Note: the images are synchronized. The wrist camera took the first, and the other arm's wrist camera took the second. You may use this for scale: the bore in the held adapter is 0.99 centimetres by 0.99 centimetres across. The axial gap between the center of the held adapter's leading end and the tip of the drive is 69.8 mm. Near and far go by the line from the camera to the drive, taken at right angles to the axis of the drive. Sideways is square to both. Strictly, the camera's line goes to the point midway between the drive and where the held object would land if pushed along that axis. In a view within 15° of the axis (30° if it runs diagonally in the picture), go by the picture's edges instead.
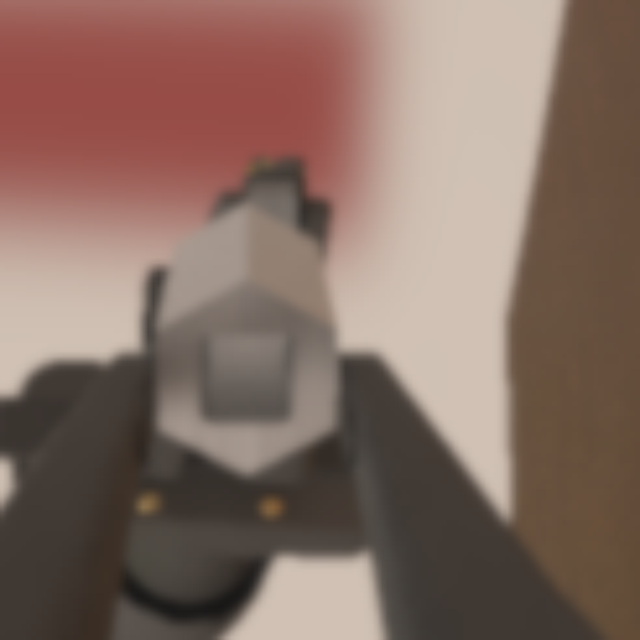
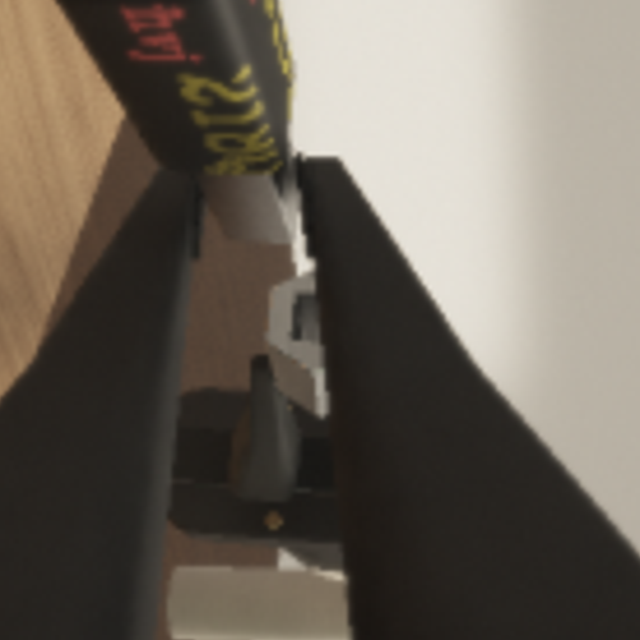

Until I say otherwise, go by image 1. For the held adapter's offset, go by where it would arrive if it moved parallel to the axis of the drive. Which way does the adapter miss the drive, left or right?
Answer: left
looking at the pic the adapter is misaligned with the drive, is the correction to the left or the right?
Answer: to the right
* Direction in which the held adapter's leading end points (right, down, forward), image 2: [-0.08, -0.42, -0.90]
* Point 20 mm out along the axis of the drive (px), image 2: (280, 247)
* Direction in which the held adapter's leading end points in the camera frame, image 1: [0.00, -0.33, 0.94]
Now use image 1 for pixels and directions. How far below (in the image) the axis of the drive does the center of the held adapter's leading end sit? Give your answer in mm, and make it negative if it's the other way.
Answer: +0.5
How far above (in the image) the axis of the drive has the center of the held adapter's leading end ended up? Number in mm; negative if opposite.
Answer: -0.5
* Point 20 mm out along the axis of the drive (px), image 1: (268, 233)
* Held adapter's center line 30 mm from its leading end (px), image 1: (246, 352)
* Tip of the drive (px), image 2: (264, 207)
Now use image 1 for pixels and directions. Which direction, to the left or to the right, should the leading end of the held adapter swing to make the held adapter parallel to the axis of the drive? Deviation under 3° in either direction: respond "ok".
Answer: ok
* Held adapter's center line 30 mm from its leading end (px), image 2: (321, 358)
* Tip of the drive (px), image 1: (271, 220)
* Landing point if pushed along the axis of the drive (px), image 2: (278, 212)
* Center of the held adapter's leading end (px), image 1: (246, 282)
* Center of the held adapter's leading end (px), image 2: (318, 317)
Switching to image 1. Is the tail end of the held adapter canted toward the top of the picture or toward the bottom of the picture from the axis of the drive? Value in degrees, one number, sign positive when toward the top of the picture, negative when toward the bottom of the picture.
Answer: -6
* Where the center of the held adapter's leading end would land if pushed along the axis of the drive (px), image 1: (261, 223)
